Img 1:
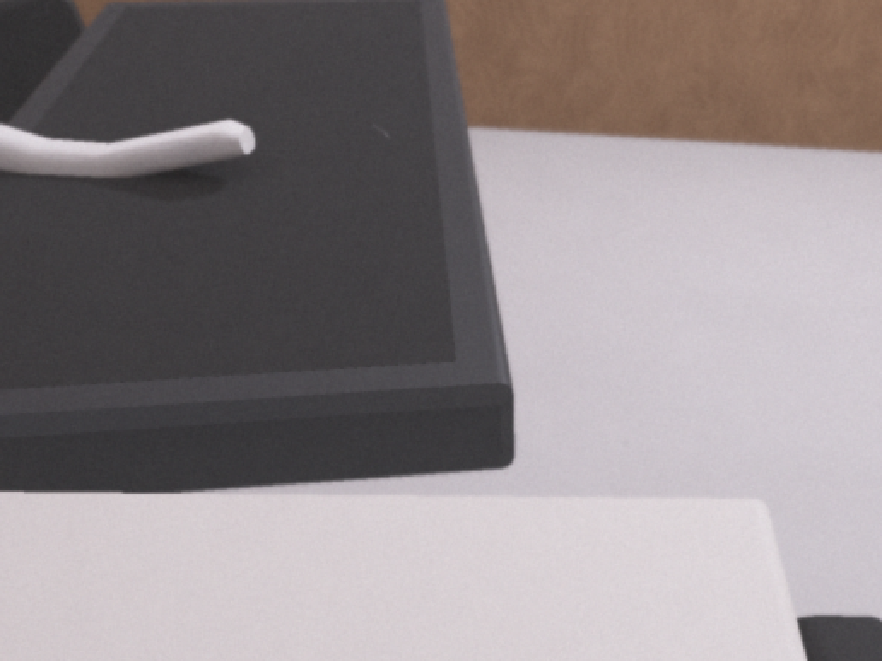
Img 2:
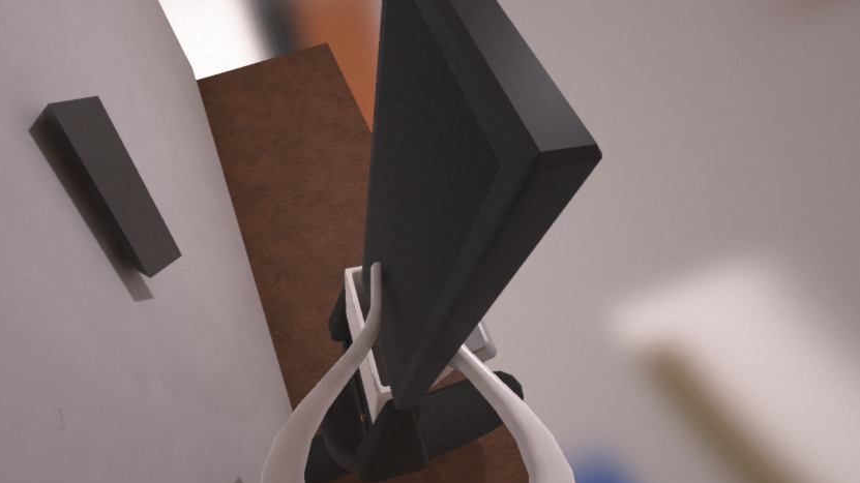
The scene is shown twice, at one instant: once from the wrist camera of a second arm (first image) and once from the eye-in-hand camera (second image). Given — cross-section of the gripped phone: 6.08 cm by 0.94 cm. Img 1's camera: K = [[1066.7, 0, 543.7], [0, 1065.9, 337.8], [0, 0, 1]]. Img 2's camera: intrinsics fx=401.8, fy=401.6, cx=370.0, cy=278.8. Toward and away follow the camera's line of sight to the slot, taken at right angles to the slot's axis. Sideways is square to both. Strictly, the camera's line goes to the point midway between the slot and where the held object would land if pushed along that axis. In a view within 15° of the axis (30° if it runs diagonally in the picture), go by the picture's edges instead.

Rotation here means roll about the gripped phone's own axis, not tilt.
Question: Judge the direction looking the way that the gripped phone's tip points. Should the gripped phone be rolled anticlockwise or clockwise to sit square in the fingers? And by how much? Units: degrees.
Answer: Clockwise, 13°
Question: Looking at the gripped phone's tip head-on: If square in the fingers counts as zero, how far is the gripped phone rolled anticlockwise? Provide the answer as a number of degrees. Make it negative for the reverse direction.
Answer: -13
